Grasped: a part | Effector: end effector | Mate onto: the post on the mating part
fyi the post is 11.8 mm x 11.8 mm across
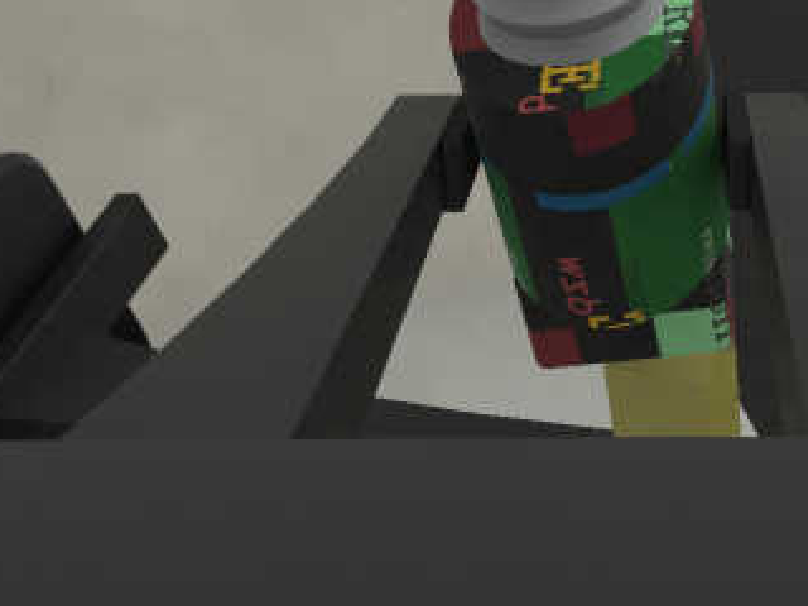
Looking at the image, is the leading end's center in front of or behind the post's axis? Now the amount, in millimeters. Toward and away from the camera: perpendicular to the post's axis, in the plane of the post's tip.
6.8 mm in front

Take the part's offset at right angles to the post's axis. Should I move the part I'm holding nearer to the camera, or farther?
I should move it farther.

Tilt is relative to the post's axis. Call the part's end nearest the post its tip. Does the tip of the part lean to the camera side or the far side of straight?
It leans to the camera side, by 2°.

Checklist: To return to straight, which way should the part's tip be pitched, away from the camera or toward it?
The tip should be pitched 2° away from the camera.

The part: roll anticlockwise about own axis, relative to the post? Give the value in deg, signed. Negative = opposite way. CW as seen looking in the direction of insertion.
17

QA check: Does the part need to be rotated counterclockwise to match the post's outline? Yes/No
No

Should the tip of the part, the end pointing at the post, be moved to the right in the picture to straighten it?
No

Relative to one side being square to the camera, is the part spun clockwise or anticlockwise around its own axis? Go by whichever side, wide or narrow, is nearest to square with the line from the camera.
Clockwise
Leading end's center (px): [636, 287]
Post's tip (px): [669, 336]
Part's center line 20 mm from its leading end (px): [605, 145]
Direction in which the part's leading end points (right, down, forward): [0.14, 0.81, 0.57]
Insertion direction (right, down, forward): [0.07, 0.81, 0.59]
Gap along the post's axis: 15.9 mm
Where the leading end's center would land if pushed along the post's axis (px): [648, 387]
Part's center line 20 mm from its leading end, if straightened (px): [619, 147]
